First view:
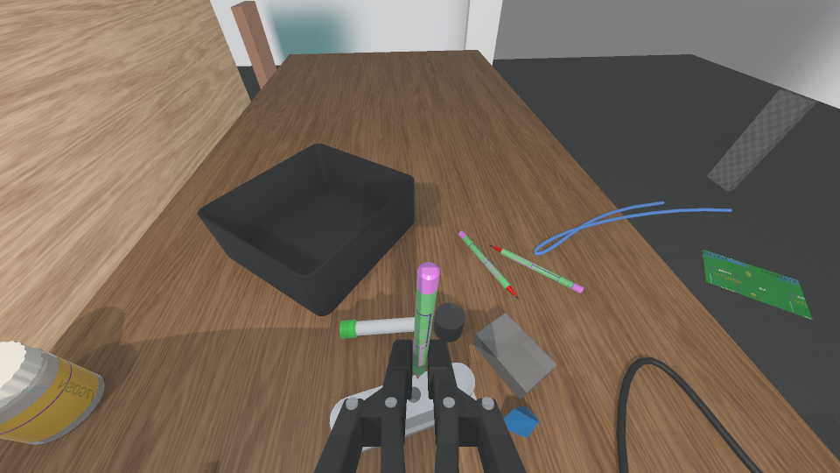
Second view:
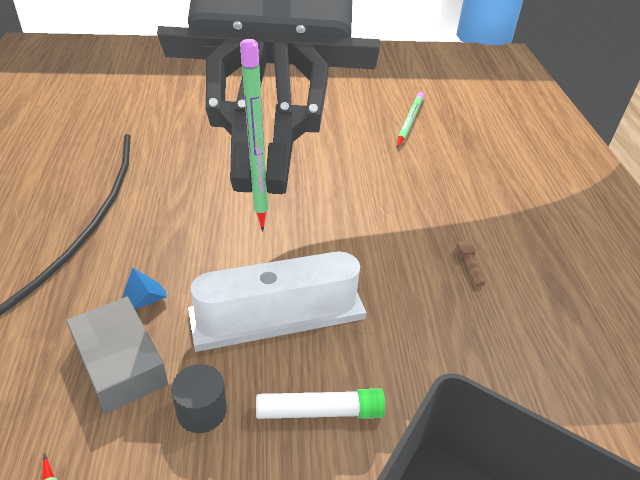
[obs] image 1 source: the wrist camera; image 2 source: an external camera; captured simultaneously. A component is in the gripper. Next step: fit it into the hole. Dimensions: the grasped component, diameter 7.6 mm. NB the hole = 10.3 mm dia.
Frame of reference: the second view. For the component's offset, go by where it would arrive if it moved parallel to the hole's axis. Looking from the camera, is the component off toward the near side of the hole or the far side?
Far side
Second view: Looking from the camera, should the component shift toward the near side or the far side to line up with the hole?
Near side
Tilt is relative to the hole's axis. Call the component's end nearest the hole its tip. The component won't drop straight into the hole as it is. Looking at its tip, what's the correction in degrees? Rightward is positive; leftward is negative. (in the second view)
-2°
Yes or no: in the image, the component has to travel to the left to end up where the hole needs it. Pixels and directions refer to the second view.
No
